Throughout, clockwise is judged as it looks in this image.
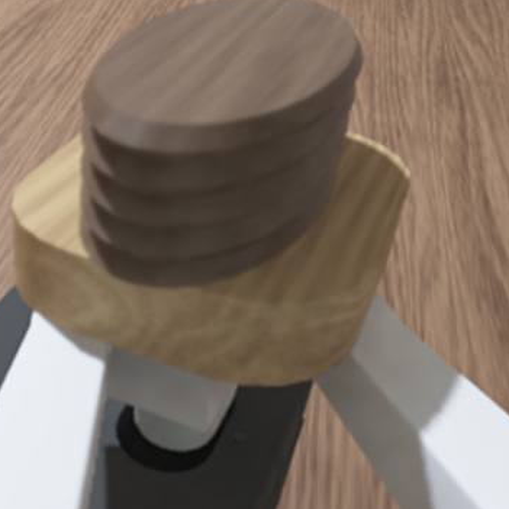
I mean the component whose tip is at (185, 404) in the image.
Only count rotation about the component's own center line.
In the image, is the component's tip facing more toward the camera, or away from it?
Away
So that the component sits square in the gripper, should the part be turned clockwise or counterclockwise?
Counterclockwise
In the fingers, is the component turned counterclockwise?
No
